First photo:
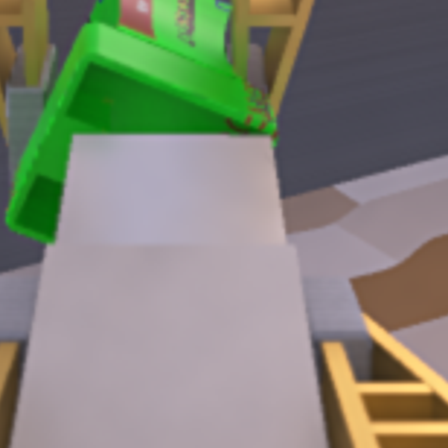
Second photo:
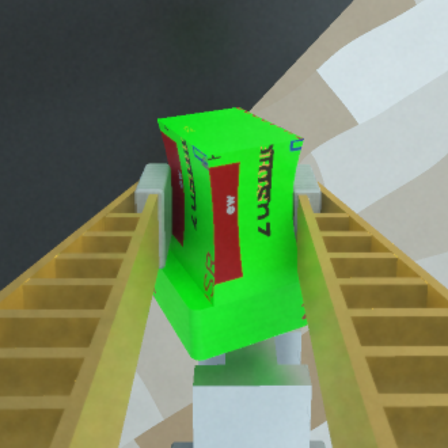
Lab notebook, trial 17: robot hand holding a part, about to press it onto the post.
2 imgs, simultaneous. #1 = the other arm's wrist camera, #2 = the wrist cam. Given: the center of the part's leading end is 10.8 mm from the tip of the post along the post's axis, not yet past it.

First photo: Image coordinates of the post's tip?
[172, 221]

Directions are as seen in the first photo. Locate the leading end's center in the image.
[141, 179]

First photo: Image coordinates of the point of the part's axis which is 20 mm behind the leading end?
[139, 115]

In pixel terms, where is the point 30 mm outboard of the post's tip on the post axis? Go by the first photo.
[172, 118]

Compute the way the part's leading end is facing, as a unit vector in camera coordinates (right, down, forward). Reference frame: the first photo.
[0.05, 0.40, -0.92]

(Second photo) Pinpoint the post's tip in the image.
[250, 347]

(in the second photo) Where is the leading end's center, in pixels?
[232, 305]

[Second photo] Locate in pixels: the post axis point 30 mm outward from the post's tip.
[252, 224]

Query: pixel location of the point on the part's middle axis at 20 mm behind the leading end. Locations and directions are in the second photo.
[228, 222]

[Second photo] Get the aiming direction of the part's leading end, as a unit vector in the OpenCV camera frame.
[0.03, 0.98, 0.19]

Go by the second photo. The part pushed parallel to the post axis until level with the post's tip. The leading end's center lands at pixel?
[231, 348]

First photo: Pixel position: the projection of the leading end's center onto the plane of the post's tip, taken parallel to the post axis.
[138, 220]

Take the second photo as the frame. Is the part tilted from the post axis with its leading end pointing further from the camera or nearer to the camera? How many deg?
0 degrees

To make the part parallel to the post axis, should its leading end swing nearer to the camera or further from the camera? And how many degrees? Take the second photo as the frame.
0 degrees

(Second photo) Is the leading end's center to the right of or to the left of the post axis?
Left

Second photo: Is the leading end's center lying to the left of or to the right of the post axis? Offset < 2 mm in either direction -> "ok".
Left

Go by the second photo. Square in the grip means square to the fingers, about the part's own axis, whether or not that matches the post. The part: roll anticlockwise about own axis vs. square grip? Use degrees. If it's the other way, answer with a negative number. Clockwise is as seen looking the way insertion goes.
25

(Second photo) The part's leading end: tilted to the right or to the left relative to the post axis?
Right

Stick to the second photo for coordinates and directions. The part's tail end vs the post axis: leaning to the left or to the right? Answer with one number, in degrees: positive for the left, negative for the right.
2

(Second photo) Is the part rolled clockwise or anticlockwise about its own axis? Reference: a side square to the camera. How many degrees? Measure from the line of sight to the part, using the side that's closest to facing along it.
23 degrees anticlockwise

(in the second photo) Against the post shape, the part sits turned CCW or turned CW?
CCW

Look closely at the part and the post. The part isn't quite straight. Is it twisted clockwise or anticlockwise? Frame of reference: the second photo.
anticlockwise

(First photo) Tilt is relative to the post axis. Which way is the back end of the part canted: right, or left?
It's canted left.

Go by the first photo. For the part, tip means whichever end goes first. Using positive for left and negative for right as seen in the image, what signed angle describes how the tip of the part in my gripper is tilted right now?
-2°
